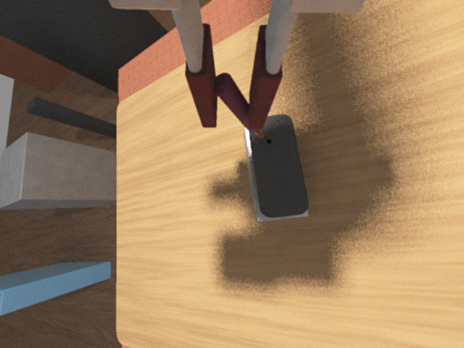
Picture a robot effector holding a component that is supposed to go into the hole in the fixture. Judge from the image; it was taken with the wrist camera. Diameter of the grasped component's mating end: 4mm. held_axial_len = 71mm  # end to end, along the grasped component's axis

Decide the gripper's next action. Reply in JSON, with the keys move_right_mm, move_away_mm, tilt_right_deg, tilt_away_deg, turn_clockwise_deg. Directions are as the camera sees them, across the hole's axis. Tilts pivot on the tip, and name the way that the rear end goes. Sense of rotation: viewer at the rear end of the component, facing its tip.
{"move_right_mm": 4.5, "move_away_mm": 2.7, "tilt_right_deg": 16, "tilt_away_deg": 4, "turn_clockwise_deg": 0}

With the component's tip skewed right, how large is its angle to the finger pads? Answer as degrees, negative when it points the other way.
23.6

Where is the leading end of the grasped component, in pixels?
(263, 138)

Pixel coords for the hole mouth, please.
(269, 141)

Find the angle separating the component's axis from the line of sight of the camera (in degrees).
24.5°

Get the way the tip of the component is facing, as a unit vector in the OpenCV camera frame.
[0.40, 0.16, 0.90]

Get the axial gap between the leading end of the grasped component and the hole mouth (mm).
10.2 mm

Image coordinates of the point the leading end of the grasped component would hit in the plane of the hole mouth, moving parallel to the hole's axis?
(262, 143)

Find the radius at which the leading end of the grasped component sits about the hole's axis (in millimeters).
5.3 mm
